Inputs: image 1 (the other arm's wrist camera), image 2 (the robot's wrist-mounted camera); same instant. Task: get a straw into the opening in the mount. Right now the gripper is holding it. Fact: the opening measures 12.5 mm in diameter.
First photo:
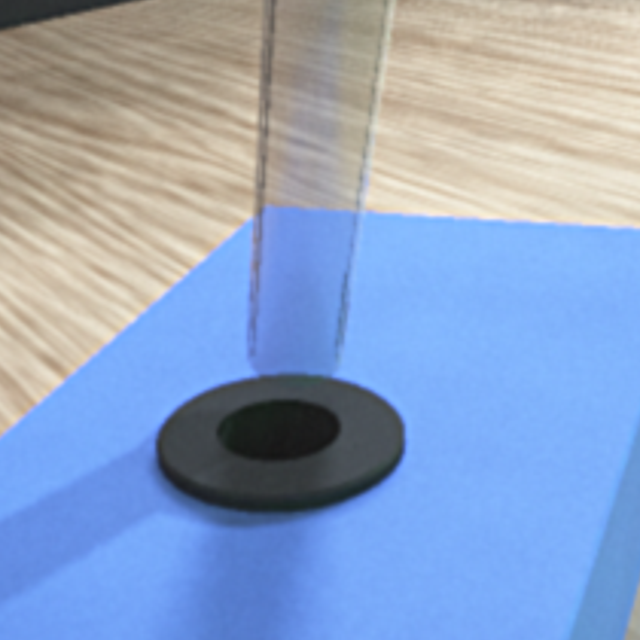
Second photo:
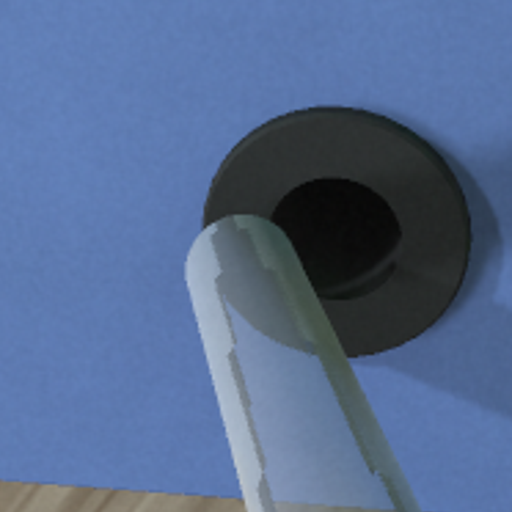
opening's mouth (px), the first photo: [278, 428]
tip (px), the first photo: [294, 353]
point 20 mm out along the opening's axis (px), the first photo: [267, 238]
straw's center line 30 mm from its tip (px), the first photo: [319, 93]
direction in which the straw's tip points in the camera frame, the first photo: [0.04, 0.62, 0.78]
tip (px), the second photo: [241, 268]
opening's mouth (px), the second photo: [334, 239]
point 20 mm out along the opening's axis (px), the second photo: [306, 350]
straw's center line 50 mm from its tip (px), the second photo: [317, 473]
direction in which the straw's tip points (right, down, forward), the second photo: [-0.17, -0.08, 0.98]
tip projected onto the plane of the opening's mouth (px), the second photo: [249, 246]
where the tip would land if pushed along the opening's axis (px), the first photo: [296, 391]
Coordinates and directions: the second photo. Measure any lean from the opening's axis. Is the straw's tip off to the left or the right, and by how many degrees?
The left, 11°
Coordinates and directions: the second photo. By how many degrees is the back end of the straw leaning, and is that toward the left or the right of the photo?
11°, toward the right.
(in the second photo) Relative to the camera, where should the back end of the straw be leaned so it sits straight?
Away from the camera
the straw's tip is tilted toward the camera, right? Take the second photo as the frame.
no
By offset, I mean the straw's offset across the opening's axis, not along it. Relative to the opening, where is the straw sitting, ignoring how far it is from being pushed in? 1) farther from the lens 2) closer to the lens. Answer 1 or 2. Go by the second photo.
1
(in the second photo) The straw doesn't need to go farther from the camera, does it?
No, it doesn't.
